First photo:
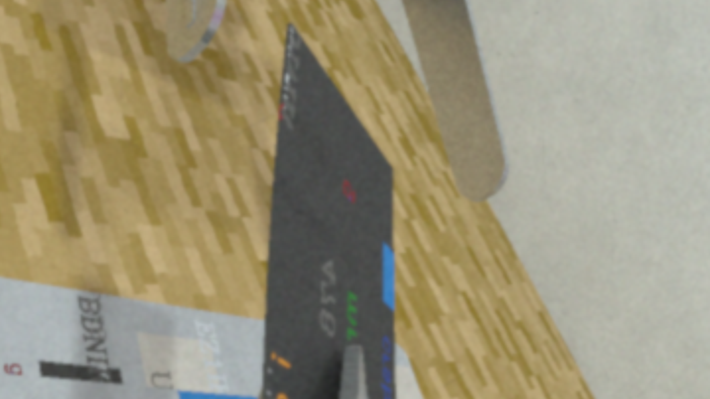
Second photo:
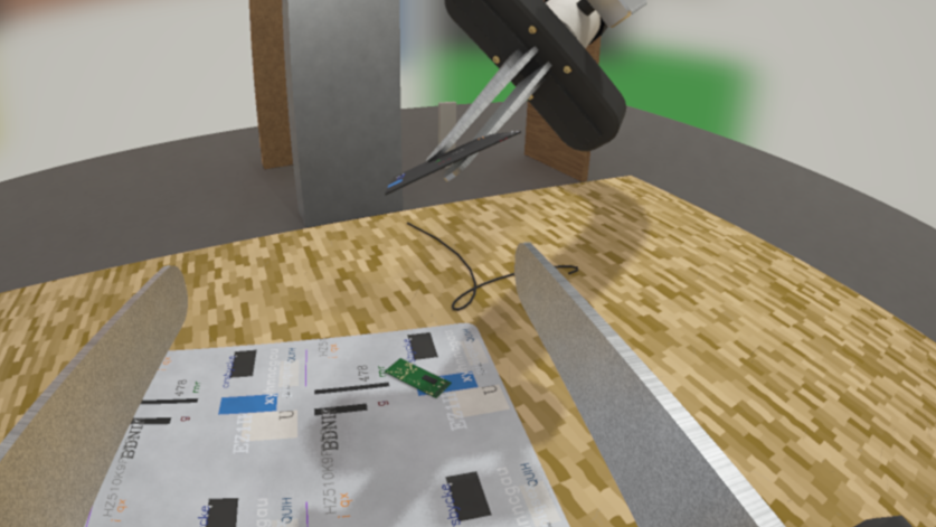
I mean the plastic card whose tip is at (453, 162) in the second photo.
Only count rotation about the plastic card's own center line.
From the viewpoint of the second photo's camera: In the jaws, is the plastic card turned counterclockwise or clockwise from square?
Clockwise
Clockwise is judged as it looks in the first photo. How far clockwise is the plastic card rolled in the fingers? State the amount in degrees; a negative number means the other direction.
-19
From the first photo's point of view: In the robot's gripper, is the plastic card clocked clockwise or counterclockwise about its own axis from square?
Counterclockwise
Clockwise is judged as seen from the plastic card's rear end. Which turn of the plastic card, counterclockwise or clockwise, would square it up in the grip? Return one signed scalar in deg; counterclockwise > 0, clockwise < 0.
-19
